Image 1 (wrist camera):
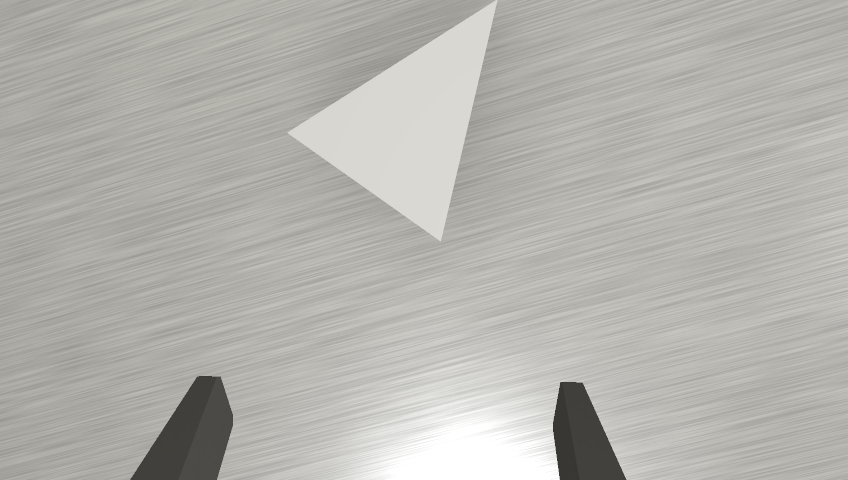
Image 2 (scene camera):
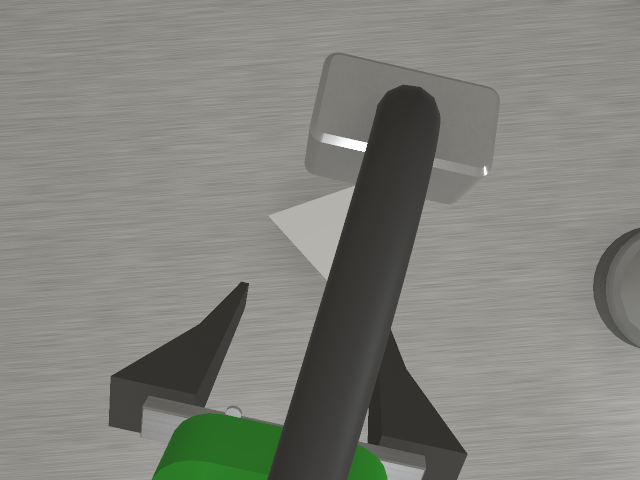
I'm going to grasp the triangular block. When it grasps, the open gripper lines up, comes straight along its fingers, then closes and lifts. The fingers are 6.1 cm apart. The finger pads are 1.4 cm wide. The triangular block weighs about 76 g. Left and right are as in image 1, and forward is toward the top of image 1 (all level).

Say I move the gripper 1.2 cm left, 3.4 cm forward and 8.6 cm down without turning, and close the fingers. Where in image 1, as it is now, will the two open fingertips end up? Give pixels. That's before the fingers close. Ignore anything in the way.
(275, 160) and (476, 161)

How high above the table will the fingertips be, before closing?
4.5 cm

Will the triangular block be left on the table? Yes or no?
Yes

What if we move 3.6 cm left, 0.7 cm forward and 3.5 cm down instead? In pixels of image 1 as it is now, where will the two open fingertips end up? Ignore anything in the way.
(125, 300) and (381, 303)

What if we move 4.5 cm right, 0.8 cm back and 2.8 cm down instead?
(466, 374) and (738, 378)
